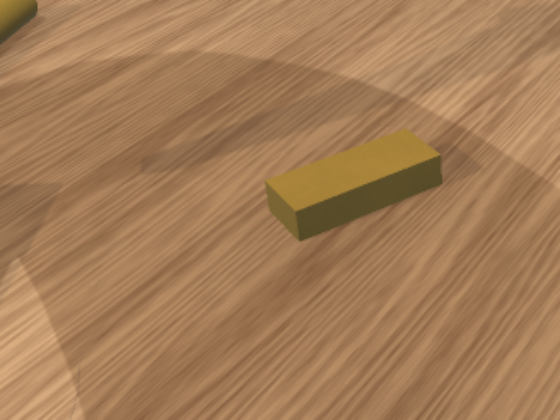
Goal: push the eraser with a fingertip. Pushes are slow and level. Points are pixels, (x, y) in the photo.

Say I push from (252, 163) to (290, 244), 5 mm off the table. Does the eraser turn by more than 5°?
Yes.

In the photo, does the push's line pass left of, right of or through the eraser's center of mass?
Left of it

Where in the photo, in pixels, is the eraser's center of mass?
(355, 182)
